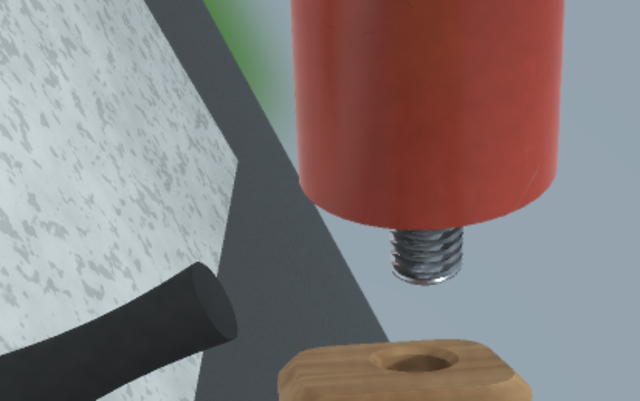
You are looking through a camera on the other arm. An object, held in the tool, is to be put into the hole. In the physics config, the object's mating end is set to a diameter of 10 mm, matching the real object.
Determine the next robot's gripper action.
Tilt the object's rear end 21° farther from the camera, pivoting on its tip. Move the object 1 mm left and 2 mm closer to the camera. Then slide it straight in.
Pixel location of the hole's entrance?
(413, 358)
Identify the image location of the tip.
(426, 266)
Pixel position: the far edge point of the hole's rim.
(414, 347)
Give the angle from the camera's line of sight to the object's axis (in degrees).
58
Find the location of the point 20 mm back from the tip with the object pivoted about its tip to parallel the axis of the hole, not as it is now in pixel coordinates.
(429, 108)
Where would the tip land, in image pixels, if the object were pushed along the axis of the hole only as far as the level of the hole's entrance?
(424, 354)
